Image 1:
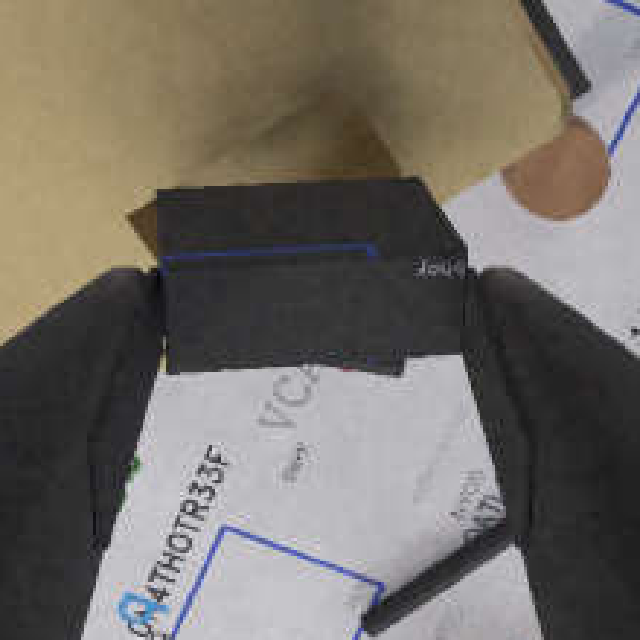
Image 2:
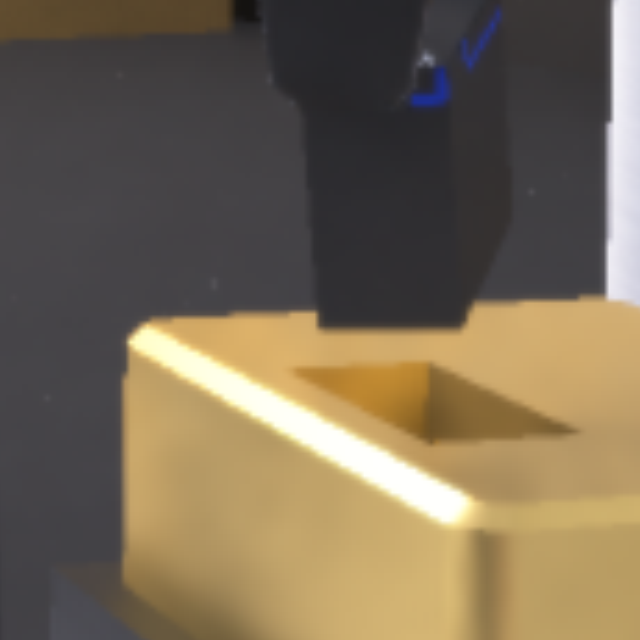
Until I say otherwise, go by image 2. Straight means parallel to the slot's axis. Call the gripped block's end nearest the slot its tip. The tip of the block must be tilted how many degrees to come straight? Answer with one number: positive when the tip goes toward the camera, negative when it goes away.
+8°

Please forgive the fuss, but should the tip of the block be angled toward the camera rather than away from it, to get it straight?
Yes

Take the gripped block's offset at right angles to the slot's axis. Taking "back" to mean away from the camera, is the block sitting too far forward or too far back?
too far forward

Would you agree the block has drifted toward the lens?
Yes

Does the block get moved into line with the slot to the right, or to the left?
right

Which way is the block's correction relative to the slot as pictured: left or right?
Right

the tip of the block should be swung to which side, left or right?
left
